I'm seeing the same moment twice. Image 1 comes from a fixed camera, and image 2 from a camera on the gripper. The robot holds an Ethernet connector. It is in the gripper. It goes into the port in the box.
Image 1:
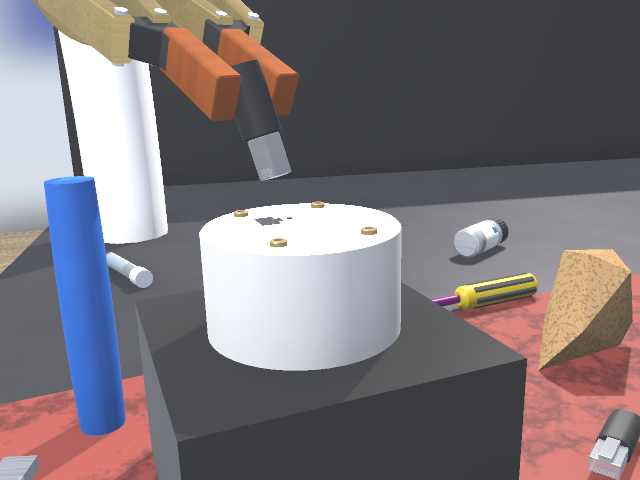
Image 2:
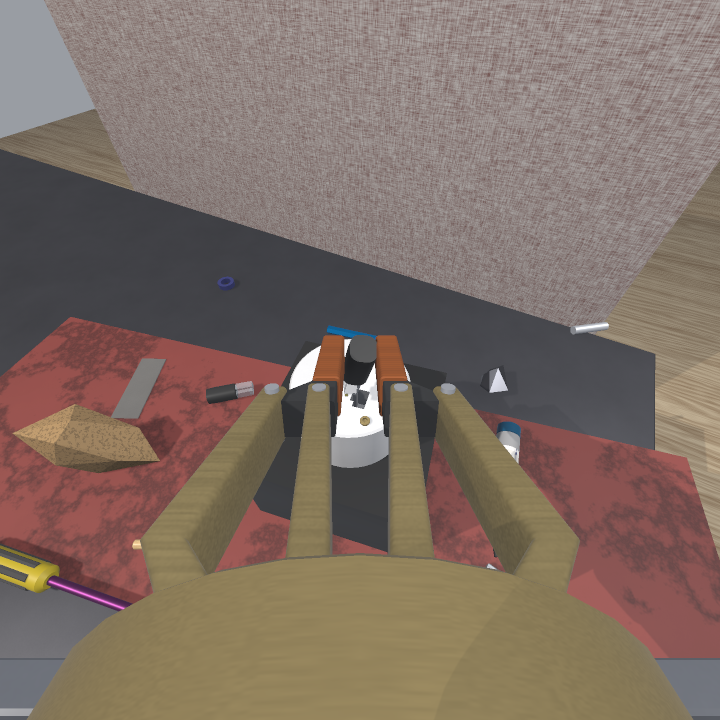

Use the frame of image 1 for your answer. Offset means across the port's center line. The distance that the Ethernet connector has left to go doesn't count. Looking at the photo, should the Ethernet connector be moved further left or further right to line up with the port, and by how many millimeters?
Further left, 4 mm
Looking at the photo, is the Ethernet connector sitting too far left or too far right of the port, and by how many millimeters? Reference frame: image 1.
Too far right, 4 mm
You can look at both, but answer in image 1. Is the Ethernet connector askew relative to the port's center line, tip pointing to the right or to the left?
Right
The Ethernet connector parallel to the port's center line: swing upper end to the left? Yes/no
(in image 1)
No
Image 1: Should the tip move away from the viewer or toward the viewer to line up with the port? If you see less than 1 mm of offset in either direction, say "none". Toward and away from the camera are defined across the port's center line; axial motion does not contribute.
Toward
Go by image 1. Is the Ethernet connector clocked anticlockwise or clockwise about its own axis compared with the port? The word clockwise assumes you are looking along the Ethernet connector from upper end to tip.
Anticlockwise
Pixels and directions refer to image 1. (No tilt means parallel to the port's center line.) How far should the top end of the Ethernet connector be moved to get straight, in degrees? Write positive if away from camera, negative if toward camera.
-6°
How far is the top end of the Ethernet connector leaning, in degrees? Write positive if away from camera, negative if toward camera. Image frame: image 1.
+6°
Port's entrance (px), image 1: [267, 221]
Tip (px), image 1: [276, 176]
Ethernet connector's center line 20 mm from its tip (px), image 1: [258, 122]
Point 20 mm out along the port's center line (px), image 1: [264, 165]
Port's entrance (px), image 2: [360, 398]
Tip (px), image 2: [350, 384]
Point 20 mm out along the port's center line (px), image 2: [361, 377]
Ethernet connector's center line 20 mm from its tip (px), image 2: [356, 368]
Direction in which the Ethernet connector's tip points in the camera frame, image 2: [-0.16, 0.44, 0.89]
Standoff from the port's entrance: 15 mm
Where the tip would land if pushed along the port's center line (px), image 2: [351, 400]
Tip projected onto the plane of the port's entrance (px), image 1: [278, 218]
